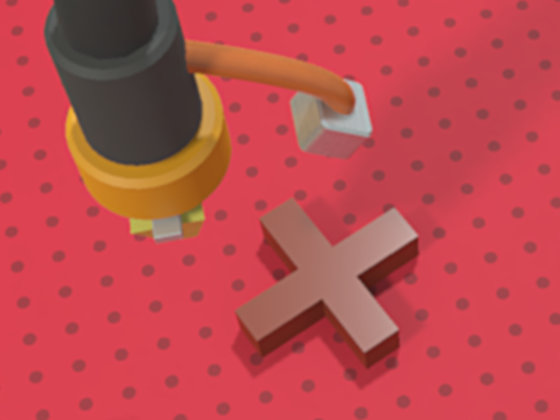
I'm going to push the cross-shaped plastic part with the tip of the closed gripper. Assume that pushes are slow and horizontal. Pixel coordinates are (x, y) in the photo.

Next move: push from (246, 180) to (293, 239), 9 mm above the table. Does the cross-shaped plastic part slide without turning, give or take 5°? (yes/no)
yes
